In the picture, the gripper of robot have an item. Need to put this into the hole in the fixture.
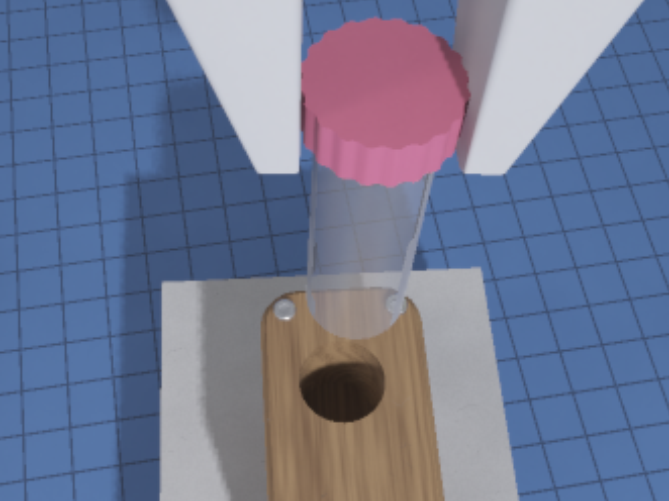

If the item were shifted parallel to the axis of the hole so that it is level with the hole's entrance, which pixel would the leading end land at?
(344, 360)
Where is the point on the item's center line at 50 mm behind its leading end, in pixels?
(378, 125)
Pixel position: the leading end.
(354, 298)
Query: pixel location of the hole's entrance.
(342, 381)
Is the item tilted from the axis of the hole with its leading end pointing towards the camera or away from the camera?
Towards
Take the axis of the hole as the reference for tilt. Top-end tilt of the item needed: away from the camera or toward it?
The top end needs tilting 3° toward the camera.
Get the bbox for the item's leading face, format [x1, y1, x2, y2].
[311, 260, 397, 337]
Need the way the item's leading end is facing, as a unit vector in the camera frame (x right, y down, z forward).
[-0.02, 0.49, 0.87]
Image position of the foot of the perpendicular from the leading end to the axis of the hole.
(351, 321)
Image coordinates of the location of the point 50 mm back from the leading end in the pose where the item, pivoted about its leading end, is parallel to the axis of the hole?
(378, 140)
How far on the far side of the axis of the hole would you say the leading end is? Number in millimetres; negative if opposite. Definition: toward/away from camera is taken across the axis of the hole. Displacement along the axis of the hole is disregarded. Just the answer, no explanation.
+4.7
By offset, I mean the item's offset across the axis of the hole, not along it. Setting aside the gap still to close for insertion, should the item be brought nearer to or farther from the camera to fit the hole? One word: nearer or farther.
nearer
